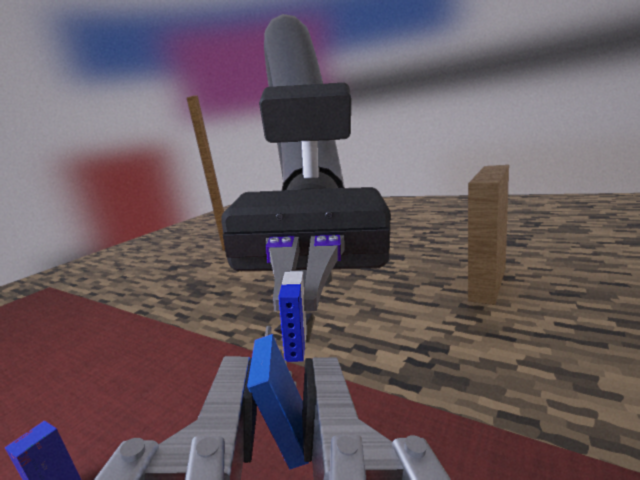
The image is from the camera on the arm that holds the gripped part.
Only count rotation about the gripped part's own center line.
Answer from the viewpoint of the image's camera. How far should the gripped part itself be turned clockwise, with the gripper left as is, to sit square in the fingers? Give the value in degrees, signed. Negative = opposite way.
23
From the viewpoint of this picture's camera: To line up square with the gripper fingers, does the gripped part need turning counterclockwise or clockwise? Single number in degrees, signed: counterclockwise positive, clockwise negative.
-23
